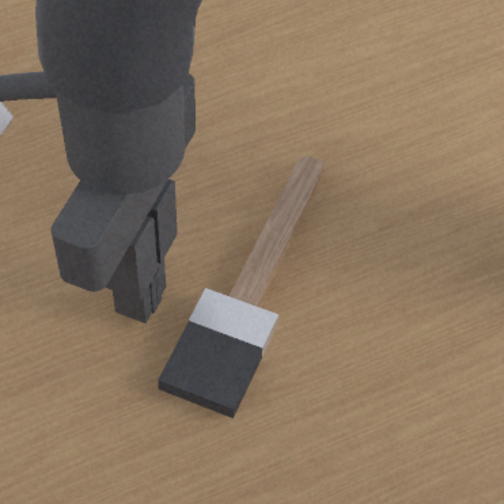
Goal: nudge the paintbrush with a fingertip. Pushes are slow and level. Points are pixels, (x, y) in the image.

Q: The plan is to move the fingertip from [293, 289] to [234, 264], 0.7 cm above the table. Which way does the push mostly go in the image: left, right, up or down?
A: left

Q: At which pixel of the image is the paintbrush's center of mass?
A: [244, 300]

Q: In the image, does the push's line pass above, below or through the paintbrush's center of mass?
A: Above it

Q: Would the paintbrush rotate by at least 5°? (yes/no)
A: yes
